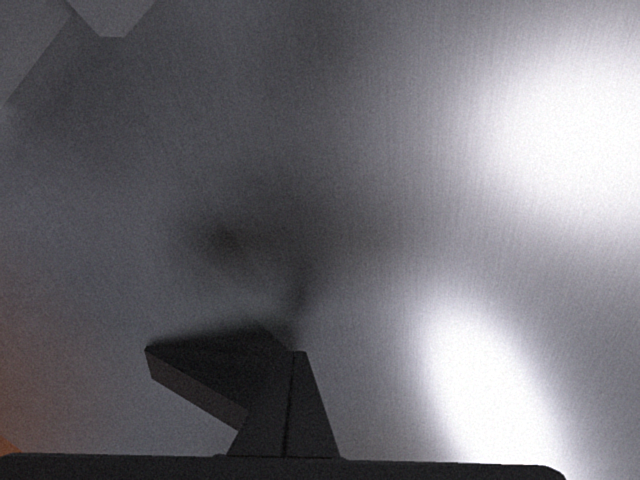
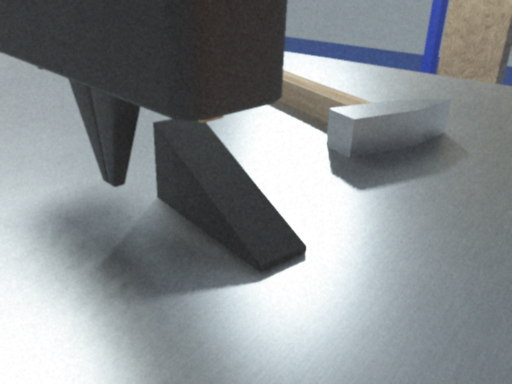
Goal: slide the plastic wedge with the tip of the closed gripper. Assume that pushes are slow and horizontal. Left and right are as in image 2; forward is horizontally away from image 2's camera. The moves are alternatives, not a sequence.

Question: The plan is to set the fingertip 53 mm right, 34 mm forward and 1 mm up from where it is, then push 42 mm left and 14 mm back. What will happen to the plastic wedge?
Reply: It slides, and turns counterclockwise by about 40° (seen from above).

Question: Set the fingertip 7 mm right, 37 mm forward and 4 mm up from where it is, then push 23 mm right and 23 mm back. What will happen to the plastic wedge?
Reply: It slides along with almost no turn.

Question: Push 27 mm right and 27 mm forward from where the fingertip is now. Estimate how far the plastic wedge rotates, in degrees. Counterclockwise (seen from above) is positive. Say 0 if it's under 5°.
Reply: -29

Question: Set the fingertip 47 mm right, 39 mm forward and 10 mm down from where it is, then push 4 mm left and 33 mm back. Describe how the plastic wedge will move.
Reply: It slides, and turns counterclockwise by about 10° (seen from above).

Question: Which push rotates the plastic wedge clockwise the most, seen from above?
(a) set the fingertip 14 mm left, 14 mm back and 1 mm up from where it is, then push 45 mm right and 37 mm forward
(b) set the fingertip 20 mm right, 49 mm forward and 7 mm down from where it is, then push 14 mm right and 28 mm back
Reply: (a)

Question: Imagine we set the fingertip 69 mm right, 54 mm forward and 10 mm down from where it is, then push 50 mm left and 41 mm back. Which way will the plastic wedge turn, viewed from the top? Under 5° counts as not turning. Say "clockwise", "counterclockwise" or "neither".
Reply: counterclockwise

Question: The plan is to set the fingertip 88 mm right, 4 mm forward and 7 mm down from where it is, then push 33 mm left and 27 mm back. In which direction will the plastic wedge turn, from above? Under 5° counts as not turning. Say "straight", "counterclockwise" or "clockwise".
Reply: clockwise

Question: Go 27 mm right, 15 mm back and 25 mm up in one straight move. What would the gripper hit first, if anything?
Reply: Nothing

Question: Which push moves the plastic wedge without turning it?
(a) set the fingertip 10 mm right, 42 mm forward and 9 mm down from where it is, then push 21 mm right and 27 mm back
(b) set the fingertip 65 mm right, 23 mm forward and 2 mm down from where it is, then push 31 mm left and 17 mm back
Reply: (a)

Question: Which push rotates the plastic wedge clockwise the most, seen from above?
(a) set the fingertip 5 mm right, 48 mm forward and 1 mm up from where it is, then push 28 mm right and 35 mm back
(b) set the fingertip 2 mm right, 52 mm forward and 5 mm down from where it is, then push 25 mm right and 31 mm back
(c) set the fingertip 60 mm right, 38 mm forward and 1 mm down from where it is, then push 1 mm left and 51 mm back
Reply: (c)

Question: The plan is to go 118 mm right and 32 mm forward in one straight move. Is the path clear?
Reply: No

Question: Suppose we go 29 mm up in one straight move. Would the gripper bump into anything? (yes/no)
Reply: no
